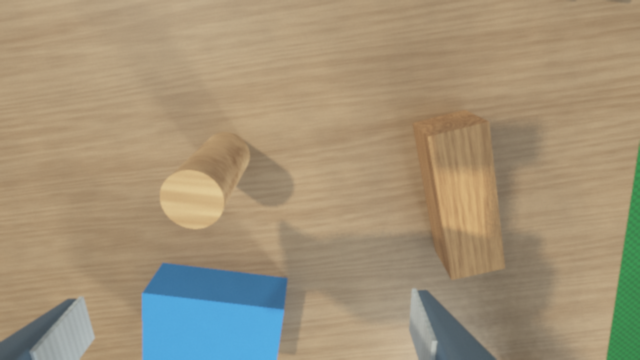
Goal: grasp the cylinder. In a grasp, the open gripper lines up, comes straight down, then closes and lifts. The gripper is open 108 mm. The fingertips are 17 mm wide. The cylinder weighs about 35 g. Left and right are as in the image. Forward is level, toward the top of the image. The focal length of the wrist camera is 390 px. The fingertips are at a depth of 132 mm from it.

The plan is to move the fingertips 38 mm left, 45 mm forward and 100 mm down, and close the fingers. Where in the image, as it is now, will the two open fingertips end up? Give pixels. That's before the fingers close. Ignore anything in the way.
(102, 123) and (303, 119)

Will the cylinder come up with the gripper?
No

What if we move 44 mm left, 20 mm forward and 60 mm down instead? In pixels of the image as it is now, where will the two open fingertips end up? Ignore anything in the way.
(56, 195) and (290, 189)

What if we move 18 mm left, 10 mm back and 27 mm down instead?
(86, 292) and (349, 286)
